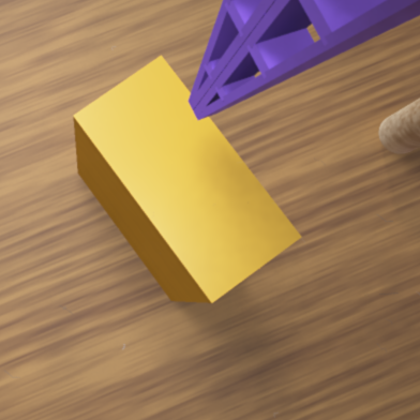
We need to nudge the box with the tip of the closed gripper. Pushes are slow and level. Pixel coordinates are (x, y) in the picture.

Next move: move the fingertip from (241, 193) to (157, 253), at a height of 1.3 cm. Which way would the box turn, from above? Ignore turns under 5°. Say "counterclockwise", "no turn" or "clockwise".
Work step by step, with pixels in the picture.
In the picture, it goes mostly left.
The center of mass is at (167, 198). Projected to the push's height, it's at (157, 209).
The push's line passes below the center of mass.
Pushing left, below the center of mass, turns it clockwise.
Answer: clockwise
